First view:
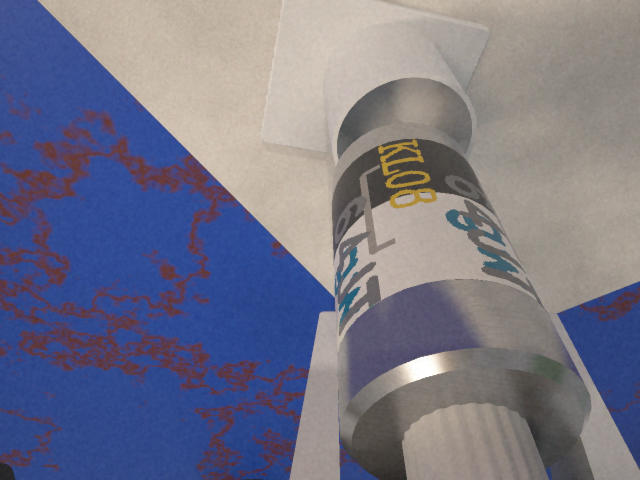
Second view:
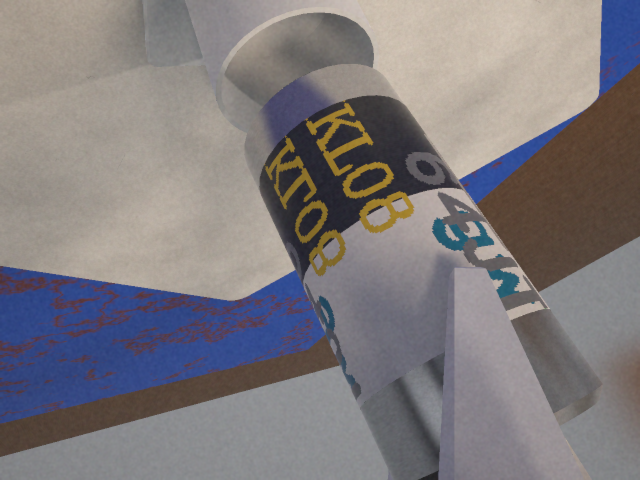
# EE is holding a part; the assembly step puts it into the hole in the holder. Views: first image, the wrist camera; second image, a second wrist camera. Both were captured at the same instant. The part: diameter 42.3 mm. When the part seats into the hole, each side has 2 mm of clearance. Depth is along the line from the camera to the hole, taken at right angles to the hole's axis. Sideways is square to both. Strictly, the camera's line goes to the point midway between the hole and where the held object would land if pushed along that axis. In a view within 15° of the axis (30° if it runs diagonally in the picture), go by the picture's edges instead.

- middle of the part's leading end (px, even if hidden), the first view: (399, 183)
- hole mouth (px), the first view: (404, 142)
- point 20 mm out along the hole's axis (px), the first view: (416, 176)
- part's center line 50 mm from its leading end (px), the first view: (427, 295)
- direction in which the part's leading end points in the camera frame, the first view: [0.00, -0.60, 0.80]
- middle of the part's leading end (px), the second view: (317, 126)
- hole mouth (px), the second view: (299, 81)
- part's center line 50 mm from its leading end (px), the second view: (410, 287)
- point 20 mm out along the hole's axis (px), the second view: (321, 134)
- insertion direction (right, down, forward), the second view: [-0.32, -0.86, 0.39]
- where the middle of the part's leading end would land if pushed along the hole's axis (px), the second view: (293, 68)
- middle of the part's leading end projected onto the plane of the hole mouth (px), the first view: (387, 147)

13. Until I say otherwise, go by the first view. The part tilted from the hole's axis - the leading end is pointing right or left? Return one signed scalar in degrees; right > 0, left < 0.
1

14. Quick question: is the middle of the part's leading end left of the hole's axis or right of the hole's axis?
left

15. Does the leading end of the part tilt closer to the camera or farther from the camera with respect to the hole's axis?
farther

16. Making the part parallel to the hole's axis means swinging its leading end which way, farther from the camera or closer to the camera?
closer

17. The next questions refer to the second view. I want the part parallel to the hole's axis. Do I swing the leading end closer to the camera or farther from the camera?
closer

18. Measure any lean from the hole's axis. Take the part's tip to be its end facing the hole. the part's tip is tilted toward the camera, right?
no

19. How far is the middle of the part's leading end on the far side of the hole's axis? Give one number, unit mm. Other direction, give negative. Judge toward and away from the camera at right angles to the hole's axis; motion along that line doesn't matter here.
-5.8
